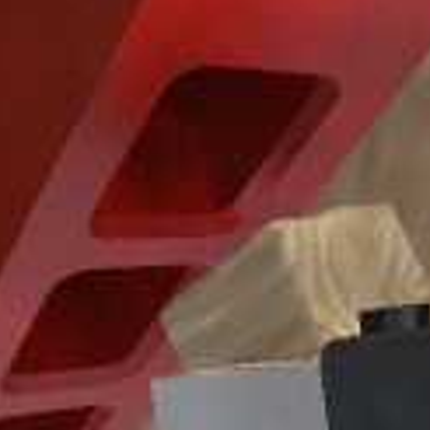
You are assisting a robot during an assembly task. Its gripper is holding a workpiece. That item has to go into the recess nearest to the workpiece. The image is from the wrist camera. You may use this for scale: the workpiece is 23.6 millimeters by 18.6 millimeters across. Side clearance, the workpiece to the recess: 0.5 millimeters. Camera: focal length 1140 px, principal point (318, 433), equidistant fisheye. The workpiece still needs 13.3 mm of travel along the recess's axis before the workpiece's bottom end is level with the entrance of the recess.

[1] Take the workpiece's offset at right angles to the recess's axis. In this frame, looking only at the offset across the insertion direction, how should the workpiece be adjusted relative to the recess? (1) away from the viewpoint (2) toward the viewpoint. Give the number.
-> 2
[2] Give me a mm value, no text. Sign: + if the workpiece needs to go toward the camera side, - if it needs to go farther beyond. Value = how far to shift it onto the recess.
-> 2
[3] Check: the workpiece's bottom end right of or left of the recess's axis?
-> right
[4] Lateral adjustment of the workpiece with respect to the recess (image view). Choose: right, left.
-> Left
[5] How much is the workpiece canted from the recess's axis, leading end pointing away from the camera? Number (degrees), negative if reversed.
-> -17
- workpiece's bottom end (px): (270, 253)
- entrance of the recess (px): (212, 159)
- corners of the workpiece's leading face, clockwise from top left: (159, 308), (271, 221), (385, 197), (269, 278)
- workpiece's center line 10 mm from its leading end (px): (307, 335)
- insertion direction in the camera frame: [-0.42, -0.85, 0.33]
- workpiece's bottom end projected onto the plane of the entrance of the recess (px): (224, 163)
